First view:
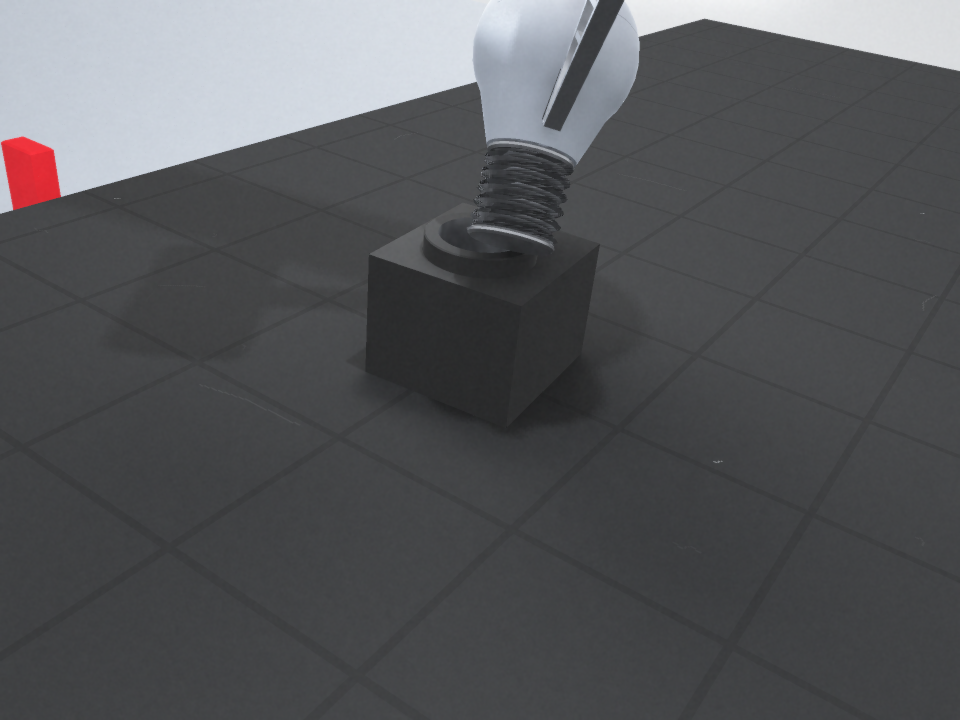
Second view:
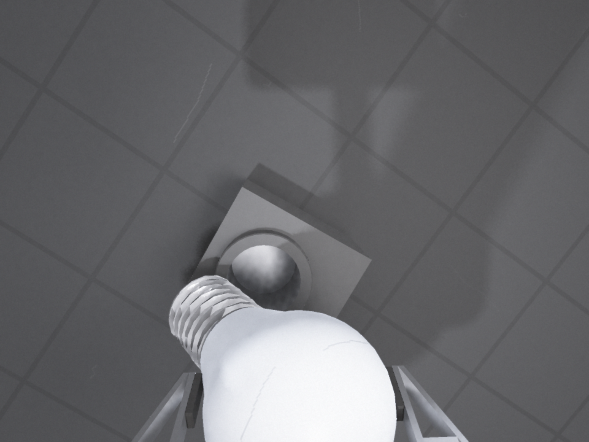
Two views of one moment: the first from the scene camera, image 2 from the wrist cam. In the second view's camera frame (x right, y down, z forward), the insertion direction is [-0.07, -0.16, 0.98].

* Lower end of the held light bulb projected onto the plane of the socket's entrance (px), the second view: (205, 302)
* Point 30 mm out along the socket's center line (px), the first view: (491, 137)
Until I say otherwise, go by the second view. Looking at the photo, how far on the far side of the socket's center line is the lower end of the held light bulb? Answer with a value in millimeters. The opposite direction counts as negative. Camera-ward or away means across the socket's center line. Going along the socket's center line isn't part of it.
11.3
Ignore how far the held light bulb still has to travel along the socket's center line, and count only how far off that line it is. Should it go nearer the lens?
Yes
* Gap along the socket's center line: 6.7 mm
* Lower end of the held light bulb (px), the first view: (509, 243)
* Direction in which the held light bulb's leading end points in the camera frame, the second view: [-0.59, -0.29, 0.76]
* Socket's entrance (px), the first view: (481, 234)
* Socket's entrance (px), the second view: (263, 281)
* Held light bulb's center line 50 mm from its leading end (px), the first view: (551, 72)
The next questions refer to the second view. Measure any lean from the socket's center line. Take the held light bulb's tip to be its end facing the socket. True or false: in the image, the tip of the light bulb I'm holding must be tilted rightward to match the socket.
True
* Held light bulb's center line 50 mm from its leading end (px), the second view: (287, 394)
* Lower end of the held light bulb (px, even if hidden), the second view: (203, 308)
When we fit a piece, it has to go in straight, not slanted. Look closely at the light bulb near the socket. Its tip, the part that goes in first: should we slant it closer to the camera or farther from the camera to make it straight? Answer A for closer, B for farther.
B
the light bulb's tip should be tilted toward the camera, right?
no
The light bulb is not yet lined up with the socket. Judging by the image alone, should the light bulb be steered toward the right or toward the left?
Toward the right
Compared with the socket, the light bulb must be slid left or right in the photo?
Right
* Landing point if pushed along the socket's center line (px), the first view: (507, 265)
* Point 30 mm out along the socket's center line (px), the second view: (263, 312)
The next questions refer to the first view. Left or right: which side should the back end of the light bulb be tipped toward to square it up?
Left
